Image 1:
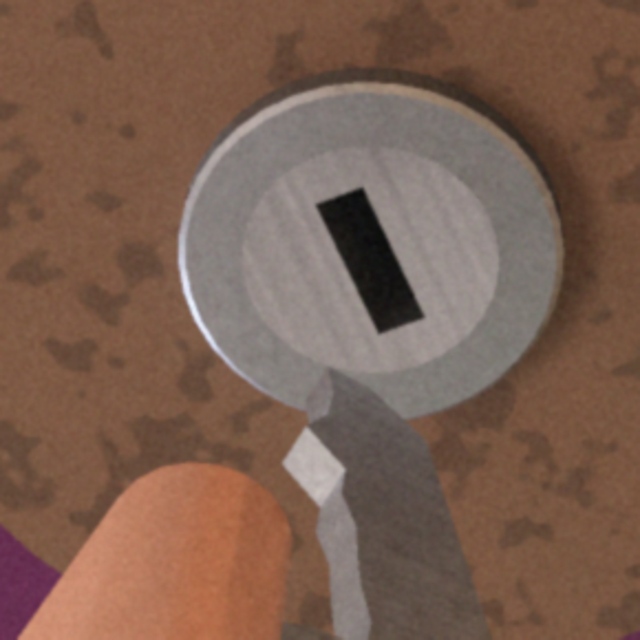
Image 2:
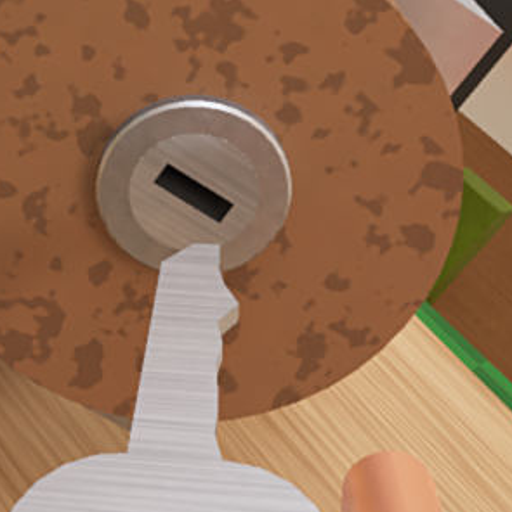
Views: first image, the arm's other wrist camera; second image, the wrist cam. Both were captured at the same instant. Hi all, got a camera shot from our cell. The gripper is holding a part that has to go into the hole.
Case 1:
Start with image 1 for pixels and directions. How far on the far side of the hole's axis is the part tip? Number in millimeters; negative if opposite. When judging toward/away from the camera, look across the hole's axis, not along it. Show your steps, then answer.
Image 1: leading end at [336, 393], hole at [370, 261]
Image 2: leading end at [206, 252], hole at [193, 193]
Let g be the gap along the axis, d the offset away from image 1's camera, and s the offset to the right in image 1
s ≈ -1.0 mm
In image 1 it looks 6.5 mm out along the axis: 0.5 g + 0.87 d + 0.01 s = 6.5
In image 2 it looks 5.7 mm out along the axis: 0.44 g - 0.81 d + 0.37 s = 5.7
Solving: g = 13.4 mm, d = -0.2 mm
So: -0.2
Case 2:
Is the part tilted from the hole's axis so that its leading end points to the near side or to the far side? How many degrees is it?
Far side, 6 deg
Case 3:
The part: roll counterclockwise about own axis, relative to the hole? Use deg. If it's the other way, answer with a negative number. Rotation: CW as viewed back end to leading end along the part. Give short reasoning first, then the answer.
Across its leading end, its midline runs from [325, 411] to [348, 376]
Matched to the hole, that would run from [317, 403] to [356, 384]
So it's rolled about 34° counterclockwise
So: +34
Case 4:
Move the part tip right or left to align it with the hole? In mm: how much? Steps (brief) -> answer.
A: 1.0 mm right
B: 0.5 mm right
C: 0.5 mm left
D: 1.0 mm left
Leading end at [336, 393], hole at [370, 261]
Gap along the axis ≈ 13.4 mm
Pushed straight in, it lands at [352, 256]
Its miss has a component of 18.9 px left
Scale that way ≈ 18.36 px/mm
Offset = 18.9 / 18.36 = 1.0 mm
So: A
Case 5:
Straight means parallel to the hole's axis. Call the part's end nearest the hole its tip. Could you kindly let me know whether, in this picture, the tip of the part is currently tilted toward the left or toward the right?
The tip is tilted toward the left.
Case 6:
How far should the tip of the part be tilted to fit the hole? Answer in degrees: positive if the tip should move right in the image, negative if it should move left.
+10°
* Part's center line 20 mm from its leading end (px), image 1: [399, 628]
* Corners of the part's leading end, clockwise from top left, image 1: [327, 366], [368, 386], [346, 421], [304, 401]
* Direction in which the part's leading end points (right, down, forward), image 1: [-0.19, -0.24, 0.95]
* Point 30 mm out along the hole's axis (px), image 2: [200, 357]
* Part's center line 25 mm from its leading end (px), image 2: [180, 463]
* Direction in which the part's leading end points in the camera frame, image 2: [0.11, -0.49, 0.87]
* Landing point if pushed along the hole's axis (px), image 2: [203, 190]
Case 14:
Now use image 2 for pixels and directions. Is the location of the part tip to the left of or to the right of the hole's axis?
Right
